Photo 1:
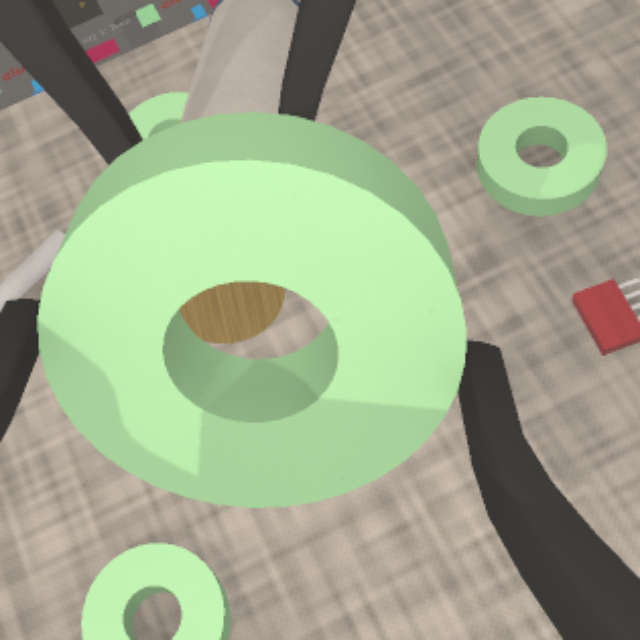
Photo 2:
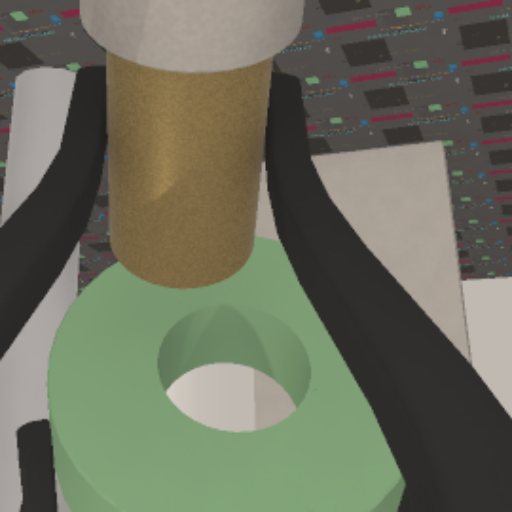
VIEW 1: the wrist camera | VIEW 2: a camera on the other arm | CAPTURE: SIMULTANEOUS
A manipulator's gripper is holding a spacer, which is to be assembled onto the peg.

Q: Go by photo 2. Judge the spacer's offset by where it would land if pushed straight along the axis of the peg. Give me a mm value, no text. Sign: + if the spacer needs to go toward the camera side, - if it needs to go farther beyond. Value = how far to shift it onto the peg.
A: -8.3
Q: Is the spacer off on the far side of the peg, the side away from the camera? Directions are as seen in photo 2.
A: No
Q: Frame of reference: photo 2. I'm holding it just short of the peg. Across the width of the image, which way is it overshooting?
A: To the right.
